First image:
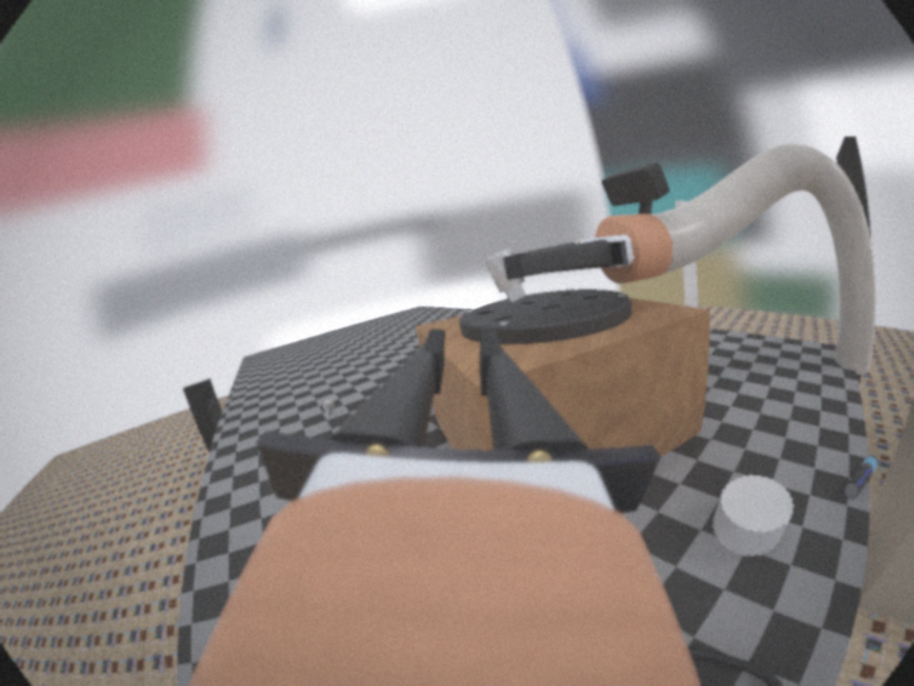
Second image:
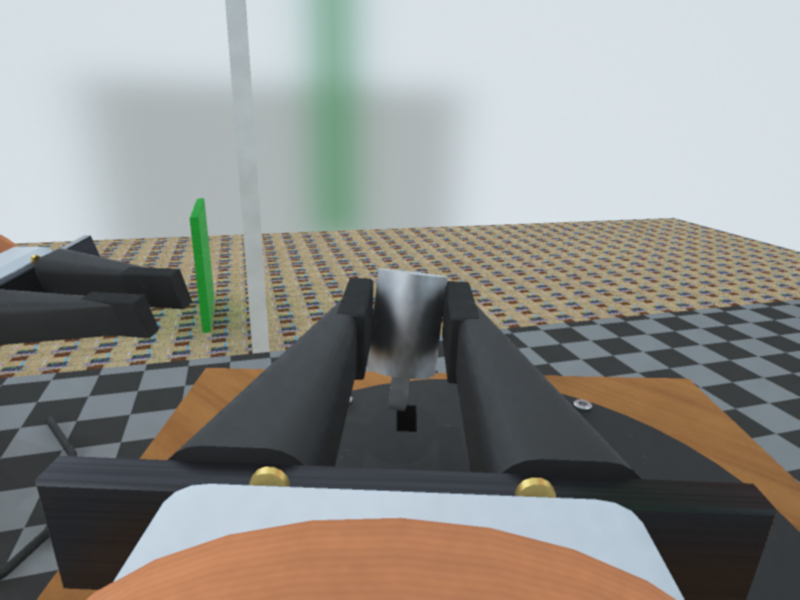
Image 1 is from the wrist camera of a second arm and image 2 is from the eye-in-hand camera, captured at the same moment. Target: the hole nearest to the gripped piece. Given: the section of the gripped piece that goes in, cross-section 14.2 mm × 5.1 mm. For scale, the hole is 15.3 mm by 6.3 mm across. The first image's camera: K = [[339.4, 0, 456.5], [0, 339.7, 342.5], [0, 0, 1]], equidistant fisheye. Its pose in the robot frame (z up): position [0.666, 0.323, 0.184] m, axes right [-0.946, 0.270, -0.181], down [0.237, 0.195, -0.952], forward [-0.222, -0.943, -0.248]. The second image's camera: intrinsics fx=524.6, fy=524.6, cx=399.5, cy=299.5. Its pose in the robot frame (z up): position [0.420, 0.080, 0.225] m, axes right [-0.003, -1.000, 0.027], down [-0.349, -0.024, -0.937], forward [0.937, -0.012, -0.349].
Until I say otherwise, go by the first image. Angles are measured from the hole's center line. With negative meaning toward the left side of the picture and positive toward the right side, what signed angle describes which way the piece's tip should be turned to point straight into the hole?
-16°
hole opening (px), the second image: (406, 417)
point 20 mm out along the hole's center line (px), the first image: (499, 293)
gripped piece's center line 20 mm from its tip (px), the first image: (507, 276)
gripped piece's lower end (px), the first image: (517, 298)

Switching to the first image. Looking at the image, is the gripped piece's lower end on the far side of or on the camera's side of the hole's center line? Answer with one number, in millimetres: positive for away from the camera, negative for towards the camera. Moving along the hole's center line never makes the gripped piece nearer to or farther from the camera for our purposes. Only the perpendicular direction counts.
2.3

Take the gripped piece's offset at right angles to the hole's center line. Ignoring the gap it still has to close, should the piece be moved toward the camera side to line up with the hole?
Yes

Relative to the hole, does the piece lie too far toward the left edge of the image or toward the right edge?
It lies too far toward the right edge.

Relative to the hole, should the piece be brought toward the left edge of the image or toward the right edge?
It should be brought toward the left edge.
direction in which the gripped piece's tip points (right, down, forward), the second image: [-0.12, 0.99, 0.08]
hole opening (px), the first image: (503, 318)
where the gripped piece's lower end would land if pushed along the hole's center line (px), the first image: (520, 315)
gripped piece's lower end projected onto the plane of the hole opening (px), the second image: (395, 443)
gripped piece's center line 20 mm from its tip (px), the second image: (405, 337)
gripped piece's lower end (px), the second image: (397, 404)

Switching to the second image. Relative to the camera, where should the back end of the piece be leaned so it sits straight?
Toward the camera

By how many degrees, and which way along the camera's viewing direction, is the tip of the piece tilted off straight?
16° toward the camera

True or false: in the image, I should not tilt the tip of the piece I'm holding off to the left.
True

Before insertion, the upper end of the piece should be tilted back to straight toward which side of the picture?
Left
